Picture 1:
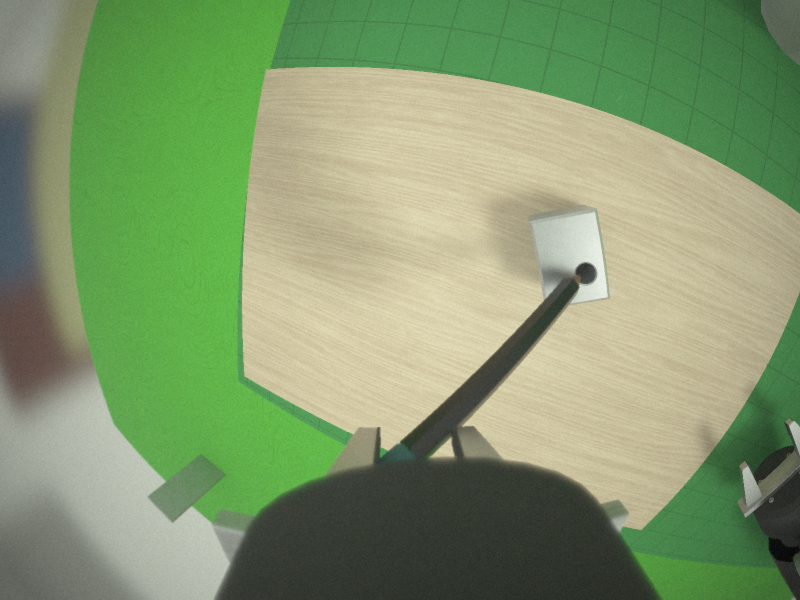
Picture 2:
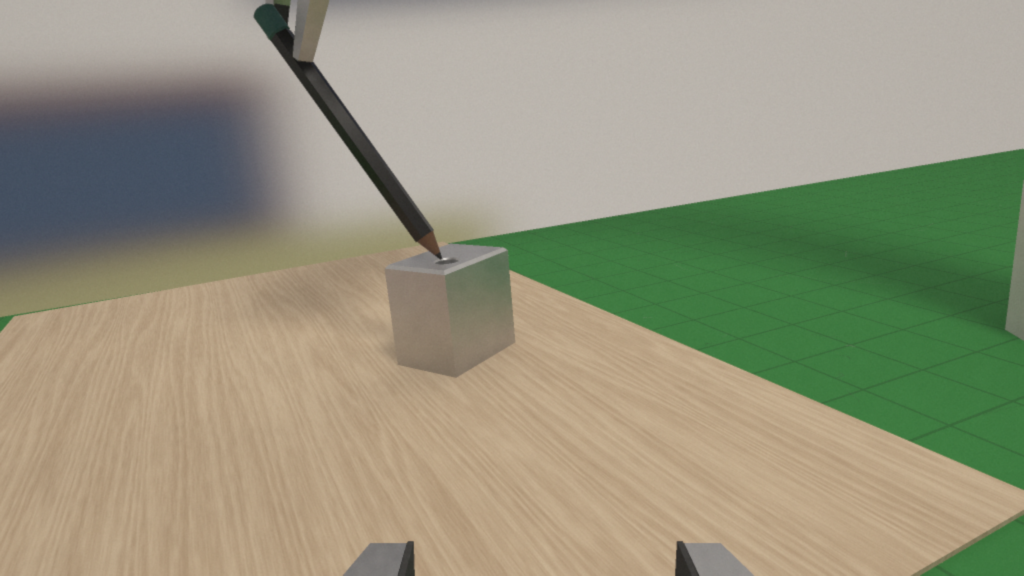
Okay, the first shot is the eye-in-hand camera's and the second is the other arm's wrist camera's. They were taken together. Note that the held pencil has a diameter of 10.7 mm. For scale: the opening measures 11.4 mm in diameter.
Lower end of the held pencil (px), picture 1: [579, 274]
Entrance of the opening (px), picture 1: [585, 274]
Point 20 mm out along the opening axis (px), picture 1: [591, 284]
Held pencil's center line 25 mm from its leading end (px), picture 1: [560, 298]
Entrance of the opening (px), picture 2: [446, 260]
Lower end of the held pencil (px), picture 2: [441, 259]
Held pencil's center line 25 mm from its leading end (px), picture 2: [410, 215]
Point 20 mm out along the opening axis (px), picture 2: [442, 218]
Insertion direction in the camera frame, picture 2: [0.08, 0.96, 0.28]
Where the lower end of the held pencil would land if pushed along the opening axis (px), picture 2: [441, 260]
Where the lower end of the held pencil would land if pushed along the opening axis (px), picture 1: [579, 274]
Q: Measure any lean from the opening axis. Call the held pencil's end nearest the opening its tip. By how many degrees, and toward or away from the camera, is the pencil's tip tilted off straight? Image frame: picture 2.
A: 14 degrees, toward the camera.
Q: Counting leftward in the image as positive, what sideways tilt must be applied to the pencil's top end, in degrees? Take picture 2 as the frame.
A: -29°
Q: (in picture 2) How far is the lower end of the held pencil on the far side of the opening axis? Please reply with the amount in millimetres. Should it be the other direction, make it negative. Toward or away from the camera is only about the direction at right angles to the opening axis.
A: 2
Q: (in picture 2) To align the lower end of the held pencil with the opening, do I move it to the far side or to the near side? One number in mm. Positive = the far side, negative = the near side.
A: -2
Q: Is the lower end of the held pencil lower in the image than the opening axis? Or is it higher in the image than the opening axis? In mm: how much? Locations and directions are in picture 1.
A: 1 mm lower
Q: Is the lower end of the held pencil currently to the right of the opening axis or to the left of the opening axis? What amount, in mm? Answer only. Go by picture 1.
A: 3 mm left
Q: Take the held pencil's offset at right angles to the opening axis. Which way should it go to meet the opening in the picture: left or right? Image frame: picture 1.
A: Right
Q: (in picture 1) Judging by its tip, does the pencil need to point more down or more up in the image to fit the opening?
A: down
